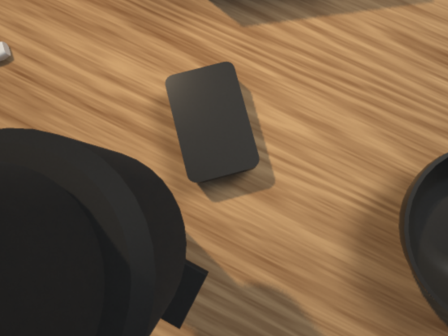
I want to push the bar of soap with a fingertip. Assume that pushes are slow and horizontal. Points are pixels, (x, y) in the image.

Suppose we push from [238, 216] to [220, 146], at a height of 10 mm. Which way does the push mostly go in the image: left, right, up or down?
up

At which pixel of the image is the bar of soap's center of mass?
[212, 123]

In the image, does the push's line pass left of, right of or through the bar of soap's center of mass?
Through it

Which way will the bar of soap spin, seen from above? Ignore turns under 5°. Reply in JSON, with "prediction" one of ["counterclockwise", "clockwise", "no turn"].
{"prediction": "no turn"}
